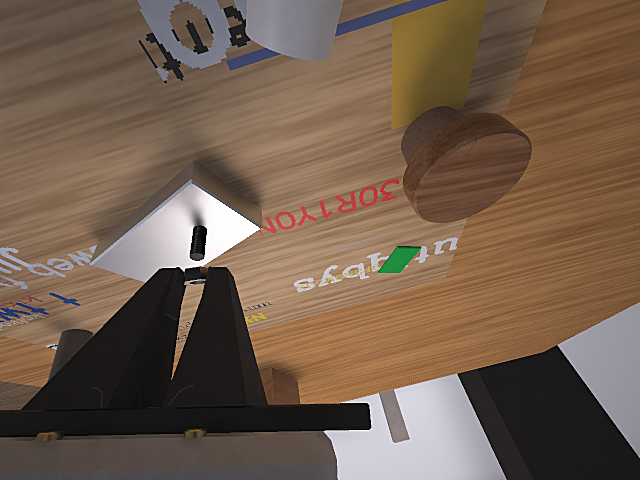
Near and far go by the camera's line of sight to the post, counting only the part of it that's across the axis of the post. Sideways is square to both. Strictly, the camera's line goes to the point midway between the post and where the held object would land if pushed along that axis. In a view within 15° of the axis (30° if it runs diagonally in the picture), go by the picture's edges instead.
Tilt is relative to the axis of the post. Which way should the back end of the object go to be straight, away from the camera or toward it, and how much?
Toward the camera, 19 degrees.
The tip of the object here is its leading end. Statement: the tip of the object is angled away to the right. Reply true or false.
false
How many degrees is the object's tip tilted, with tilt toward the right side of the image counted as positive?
-7°
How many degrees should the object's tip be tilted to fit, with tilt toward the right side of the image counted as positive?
7°
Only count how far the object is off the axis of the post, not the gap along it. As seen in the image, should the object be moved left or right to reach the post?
Left
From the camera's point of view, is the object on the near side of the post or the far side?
The near side.
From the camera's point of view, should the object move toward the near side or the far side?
Toward the far side.
